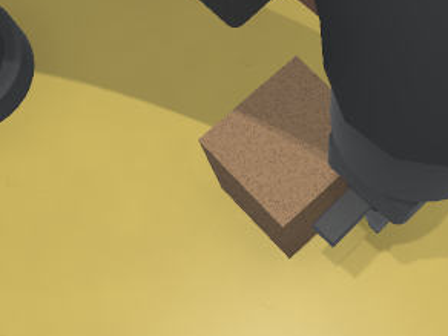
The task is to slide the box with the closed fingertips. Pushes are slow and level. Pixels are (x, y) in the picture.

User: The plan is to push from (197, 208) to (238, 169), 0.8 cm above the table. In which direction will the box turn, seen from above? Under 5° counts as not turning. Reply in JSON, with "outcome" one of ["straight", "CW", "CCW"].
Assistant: {"outcome": "CW"}
